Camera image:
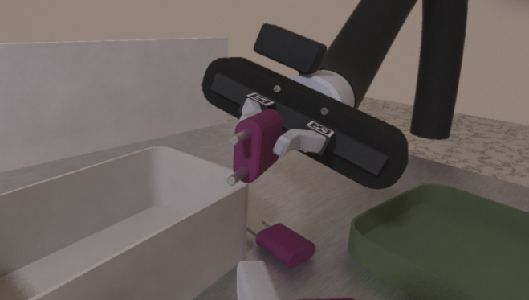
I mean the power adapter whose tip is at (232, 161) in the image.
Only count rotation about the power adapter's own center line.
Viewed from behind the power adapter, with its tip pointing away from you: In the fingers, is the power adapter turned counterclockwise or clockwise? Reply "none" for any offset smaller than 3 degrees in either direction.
Clockwise

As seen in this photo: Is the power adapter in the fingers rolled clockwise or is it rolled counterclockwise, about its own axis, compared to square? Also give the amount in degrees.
19.4 degrees counterclockwise

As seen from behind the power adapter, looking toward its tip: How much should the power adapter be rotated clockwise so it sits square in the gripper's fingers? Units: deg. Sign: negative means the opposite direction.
-19.4

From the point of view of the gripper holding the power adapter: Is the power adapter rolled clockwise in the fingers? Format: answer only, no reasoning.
Yes
